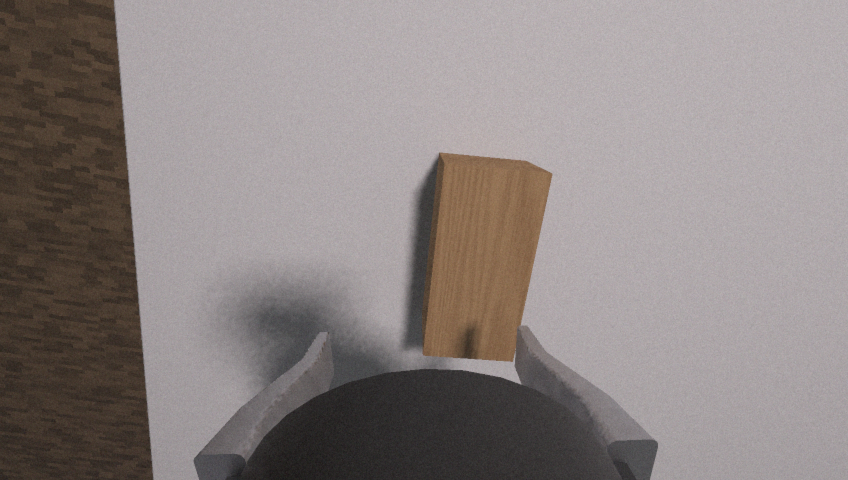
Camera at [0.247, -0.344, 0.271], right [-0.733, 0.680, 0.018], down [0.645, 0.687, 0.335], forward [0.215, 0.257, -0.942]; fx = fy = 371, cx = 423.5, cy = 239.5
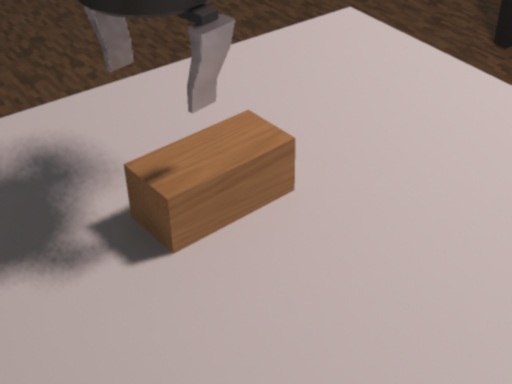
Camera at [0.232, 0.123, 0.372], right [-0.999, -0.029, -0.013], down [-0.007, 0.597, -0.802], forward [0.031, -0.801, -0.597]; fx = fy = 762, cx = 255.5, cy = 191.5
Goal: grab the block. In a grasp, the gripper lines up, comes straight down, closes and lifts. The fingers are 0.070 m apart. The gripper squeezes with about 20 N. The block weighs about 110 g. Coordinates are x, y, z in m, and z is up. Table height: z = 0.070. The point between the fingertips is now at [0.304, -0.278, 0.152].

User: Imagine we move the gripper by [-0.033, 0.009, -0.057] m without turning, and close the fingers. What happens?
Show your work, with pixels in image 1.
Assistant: Open fingertips: [412, 257] and [549, 253]
Their height above the table: 0.025 m
Way in: clear.
The fingers overlap it by 0.016 m from their tips.
Width at the pads: 0.048 m
Once gripped, the pads press on it about 5° from head-on.
Weight: about 110 g
Center of mass: [475, 256], 0.002 m horizontally from the middle of where it's gripped
The pads can hold that.
Answer: It's held firmly, and lifts cleanly.

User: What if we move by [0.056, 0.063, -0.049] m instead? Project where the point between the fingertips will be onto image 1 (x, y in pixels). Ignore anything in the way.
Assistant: [425, 419]

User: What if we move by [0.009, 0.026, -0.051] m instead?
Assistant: [444, 331]
